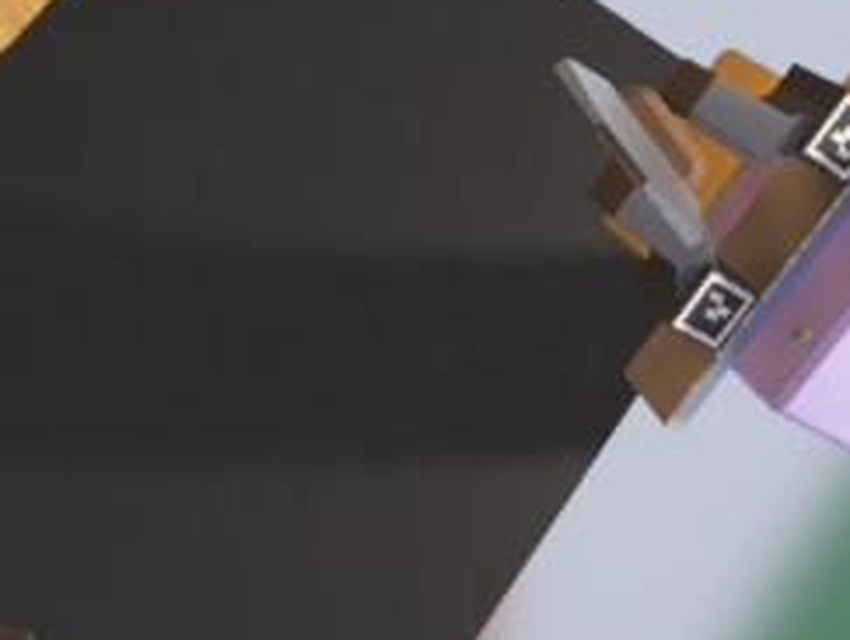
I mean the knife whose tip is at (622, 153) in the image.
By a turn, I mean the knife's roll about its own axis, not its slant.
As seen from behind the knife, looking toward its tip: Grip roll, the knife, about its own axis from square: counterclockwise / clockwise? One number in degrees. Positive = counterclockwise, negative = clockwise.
18
